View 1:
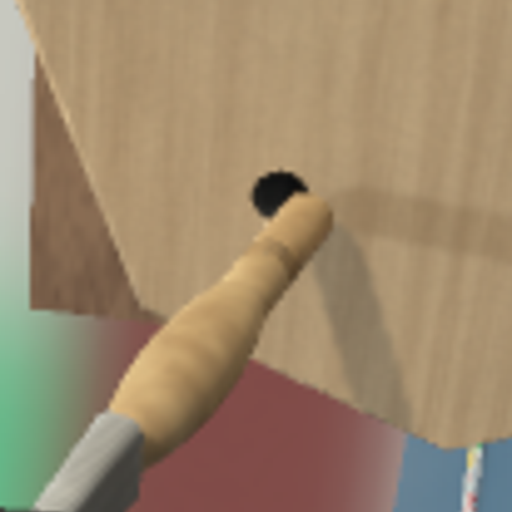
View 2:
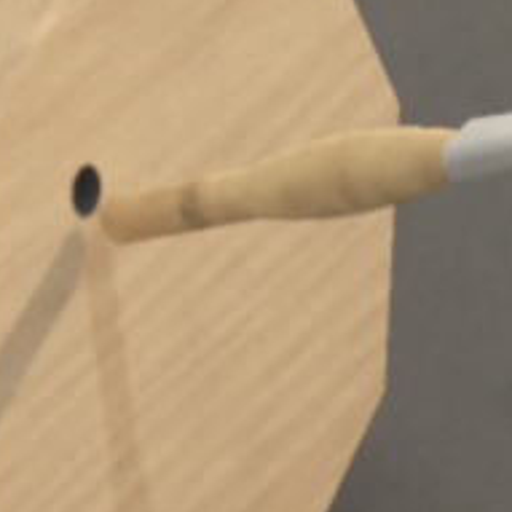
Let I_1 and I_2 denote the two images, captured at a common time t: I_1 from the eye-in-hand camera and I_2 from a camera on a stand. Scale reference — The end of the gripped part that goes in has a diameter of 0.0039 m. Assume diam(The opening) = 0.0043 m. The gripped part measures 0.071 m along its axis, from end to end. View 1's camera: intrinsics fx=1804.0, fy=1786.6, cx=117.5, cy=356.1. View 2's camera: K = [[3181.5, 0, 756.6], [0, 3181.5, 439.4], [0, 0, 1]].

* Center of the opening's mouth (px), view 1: (280, 196)
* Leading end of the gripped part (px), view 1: (310, 214)
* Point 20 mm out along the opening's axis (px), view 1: (259, 344)
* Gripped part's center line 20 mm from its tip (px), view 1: (205, 348)
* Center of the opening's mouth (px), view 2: (86, 191)
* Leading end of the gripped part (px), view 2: (114, 221)
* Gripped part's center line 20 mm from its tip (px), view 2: (319, 180)
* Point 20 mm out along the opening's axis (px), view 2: (310, 219)
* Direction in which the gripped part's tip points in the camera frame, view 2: [-0.87, 0.12, 0.48]
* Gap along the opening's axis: 2.1 mm
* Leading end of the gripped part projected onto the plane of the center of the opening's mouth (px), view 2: (91, 218)
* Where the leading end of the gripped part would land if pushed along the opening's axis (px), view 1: (312, 201)
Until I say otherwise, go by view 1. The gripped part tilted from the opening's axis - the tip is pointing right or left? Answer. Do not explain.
Right
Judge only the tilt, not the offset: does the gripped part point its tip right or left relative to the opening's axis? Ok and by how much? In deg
17 degrees right
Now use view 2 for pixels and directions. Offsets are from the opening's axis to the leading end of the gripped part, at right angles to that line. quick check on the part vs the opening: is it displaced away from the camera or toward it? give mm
away from the camera, 1.1 mm
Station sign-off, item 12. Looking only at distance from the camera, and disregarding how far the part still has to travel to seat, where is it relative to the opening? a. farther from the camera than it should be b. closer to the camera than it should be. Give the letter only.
a
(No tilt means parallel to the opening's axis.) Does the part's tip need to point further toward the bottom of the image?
No
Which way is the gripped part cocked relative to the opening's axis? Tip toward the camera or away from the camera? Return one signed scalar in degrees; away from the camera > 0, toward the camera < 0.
+8
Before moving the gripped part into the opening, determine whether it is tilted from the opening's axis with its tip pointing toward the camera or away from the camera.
Away
